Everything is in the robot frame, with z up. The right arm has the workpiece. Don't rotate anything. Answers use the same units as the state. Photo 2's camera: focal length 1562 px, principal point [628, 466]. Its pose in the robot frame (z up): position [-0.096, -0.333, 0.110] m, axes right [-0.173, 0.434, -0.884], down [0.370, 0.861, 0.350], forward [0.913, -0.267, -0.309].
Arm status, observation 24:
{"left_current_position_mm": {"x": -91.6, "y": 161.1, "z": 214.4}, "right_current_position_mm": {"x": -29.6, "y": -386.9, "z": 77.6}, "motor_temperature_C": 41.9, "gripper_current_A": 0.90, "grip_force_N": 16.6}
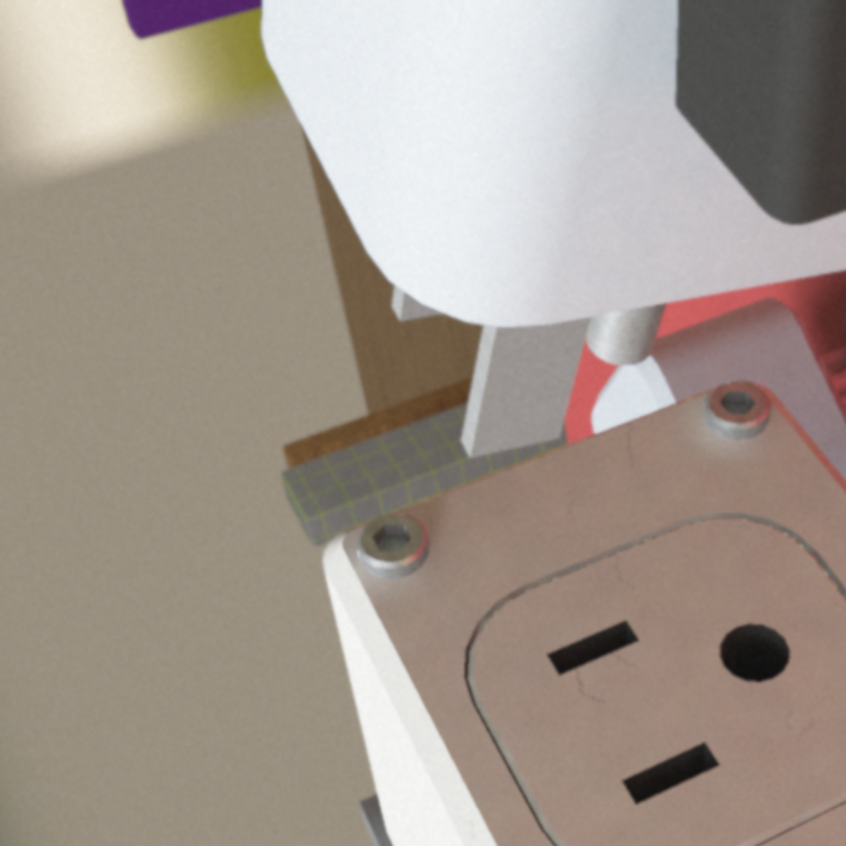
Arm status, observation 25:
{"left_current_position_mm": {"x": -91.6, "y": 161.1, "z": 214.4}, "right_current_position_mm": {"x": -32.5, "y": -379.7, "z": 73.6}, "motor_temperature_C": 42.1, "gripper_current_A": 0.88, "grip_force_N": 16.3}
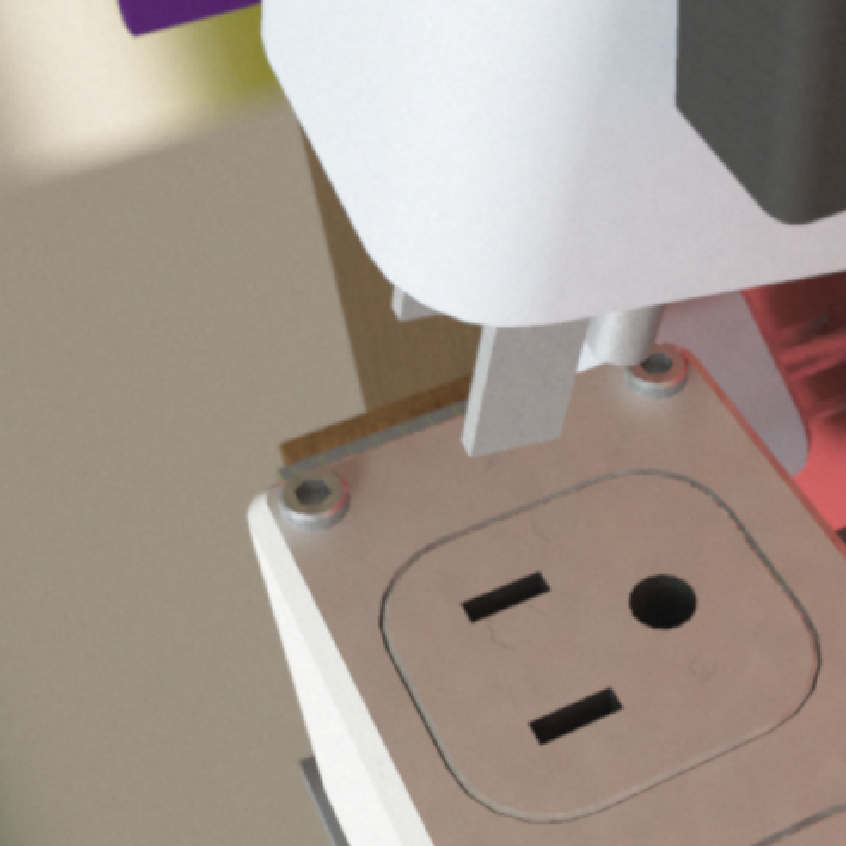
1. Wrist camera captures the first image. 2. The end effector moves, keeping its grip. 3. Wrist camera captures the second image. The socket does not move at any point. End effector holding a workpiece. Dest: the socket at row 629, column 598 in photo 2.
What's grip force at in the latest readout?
16.3 N

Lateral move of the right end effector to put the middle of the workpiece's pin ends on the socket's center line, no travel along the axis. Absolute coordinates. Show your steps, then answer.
Now at {"x": -32.5, "y": -379.7, "z": 73.6}
Move by {"x": -1.8, "y": 4.5, "z": -1.4}
x: -32.5 - 1.8 = -34.3
y: -379.7 + 4.5 = -375.2
z: 73.6 - 1.4 = 72.2
=> {"x": -34.3, "y": -375.2, "z": 72.2}
